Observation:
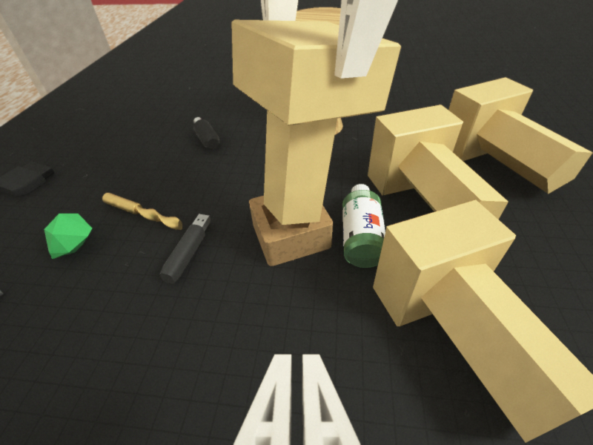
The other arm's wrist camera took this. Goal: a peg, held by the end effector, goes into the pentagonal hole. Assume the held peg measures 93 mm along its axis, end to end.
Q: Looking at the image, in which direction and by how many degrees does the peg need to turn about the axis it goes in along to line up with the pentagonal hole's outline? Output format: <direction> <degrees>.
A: clockwise 12

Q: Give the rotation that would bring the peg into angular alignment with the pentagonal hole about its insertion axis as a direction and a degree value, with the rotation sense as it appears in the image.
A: clockwise 12 deg

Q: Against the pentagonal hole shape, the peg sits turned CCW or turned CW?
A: CCW

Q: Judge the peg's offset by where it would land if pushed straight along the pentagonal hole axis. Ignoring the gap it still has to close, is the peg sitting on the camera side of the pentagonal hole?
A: Yes

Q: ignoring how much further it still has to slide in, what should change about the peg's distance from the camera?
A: make it farther

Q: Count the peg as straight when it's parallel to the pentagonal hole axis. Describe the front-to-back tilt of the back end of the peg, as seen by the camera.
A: Leaning away from the camera

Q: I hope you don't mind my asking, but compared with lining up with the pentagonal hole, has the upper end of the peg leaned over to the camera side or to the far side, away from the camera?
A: Far side

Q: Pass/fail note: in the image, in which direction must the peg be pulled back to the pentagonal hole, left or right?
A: Left

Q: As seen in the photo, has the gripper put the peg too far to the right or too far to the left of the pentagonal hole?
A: It has put it too far to the right.

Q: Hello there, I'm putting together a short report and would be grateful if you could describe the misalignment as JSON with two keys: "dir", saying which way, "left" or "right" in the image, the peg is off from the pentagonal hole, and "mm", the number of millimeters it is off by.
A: {"dir": "right", "mm": 4}

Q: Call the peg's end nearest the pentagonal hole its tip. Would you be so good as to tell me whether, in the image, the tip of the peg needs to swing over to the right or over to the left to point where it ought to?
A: It needs to swing 8° over to the right.

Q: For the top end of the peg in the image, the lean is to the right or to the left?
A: right
